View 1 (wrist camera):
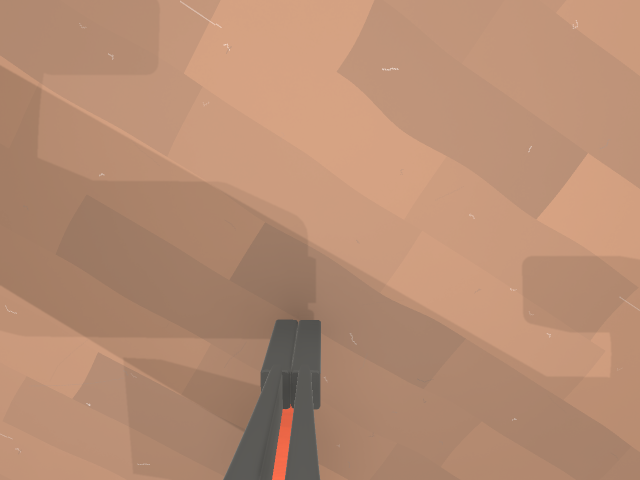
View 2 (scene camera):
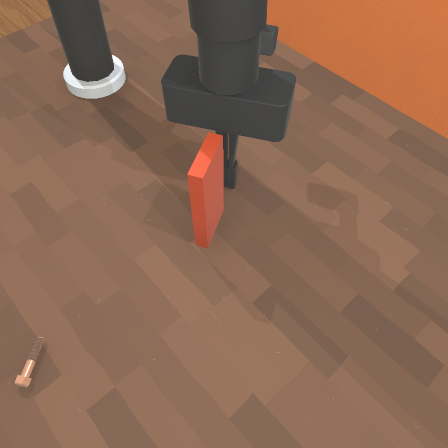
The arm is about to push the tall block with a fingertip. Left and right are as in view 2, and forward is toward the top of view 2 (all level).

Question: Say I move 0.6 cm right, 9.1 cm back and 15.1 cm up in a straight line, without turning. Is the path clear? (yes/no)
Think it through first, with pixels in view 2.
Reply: Path of the gripper's tip: [228, 183] to [236, 150]
Height above the table: 0.6 cm to 15.7 cm
After 5.5 cm, a finger hits the tall block at [220, 135].
Answer: no
